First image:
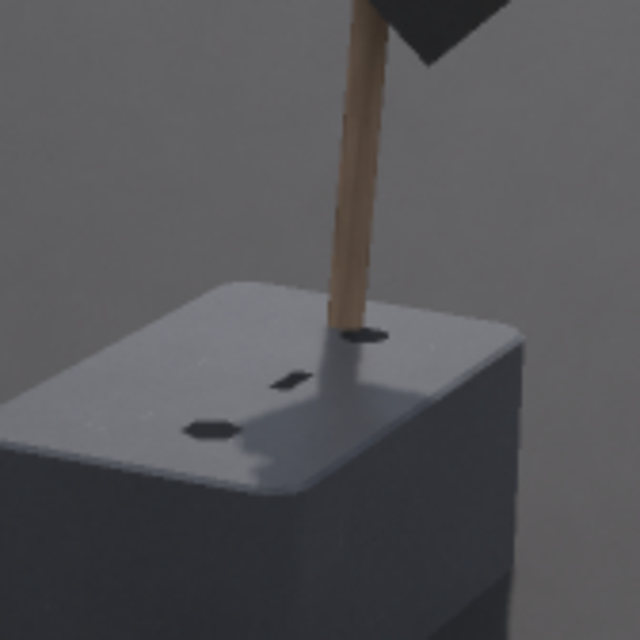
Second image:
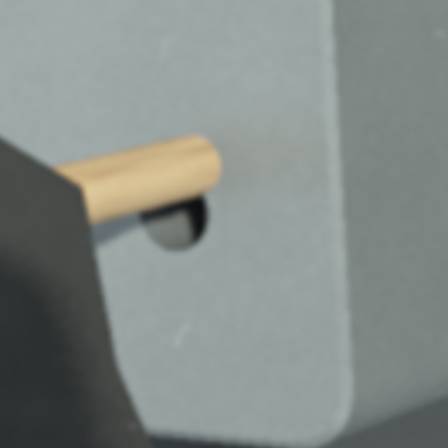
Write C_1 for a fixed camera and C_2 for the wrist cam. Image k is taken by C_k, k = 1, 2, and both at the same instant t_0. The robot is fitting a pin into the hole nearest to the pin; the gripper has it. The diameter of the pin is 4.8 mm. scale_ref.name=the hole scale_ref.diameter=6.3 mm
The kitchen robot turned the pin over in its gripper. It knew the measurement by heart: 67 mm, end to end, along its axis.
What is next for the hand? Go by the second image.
Tilt the pin's rear end 2° toward the top of the picture and 2° away from the viewer, pivoting on its leading end. Shift the pin 3.4 mm toward the bottom of the picture and 2.8 mm away from the viewer. Then guide it straight in.
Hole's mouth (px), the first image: [364, 335]
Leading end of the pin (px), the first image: [345, 324]
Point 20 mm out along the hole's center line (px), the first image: [369, 190]
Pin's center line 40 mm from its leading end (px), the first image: [369, 30]
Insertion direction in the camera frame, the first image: [-0.09, 0.96, 0.27]
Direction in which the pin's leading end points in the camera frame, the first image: [-0.14, 0.96, 0.23]
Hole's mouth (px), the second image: [173, 212]
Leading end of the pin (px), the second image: [192, 165]
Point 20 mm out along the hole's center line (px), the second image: [31, 240]
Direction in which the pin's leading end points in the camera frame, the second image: [0.63, -0.06, 0.78]
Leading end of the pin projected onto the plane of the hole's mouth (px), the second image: [194, 164]
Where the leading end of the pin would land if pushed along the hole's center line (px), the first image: [345, 326]

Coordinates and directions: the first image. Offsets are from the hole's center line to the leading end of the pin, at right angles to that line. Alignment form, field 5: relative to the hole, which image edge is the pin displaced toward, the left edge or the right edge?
Left edge

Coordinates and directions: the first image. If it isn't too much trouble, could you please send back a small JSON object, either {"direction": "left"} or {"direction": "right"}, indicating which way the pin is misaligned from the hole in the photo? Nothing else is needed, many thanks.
{"direction": "left"}
